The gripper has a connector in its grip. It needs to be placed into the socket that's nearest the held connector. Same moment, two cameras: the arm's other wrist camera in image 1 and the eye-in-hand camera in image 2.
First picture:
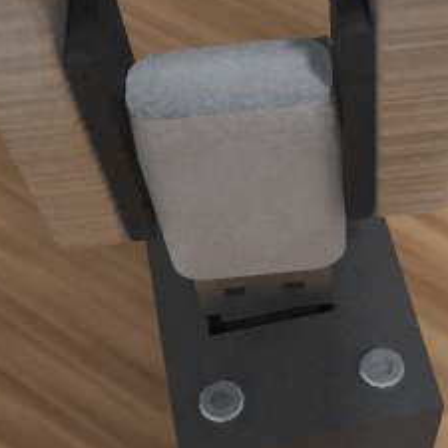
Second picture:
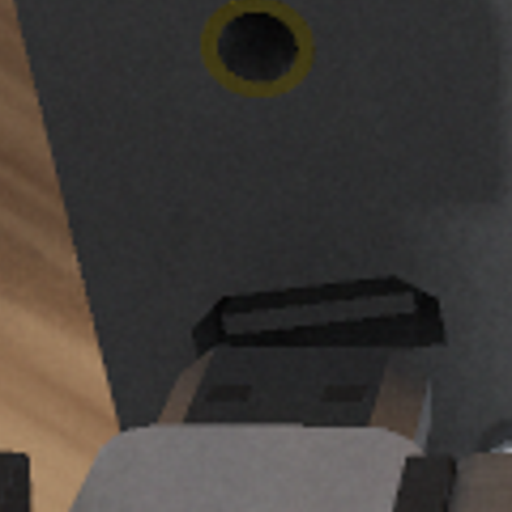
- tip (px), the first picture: (267, 293)
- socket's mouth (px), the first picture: (268, 304)
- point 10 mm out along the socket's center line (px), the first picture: (261, 256)
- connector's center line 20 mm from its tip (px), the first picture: (245, 169)
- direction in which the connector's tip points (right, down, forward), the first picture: [0.08, 0.51, 0.86]
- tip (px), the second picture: (306, 379)
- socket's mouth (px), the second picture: (316, 322)
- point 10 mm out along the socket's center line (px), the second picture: (278, 449)
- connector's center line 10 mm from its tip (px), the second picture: (261, 505)
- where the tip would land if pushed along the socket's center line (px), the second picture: (319, 334)
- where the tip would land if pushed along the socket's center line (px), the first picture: (270, 310)

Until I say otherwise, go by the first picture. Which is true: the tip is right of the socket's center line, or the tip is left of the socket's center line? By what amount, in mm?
0.1 mm right

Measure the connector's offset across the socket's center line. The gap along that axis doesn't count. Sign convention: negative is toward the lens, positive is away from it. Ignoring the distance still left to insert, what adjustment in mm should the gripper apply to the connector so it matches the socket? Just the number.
0.8

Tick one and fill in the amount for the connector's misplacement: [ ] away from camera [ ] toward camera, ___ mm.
Toward camera, 0.8 mm

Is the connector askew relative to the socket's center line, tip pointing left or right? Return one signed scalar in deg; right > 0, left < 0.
+0.9

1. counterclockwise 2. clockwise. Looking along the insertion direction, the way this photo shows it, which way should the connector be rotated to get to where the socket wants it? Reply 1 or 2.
1

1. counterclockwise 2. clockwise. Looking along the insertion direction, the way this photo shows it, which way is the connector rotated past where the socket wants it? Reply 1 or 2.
2

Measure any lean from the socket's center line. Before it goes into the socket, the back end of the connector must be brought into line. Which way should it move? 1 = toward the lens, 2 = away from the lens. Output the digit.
1

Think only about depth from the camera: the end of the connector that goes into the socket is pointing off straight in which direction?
Toward the camera
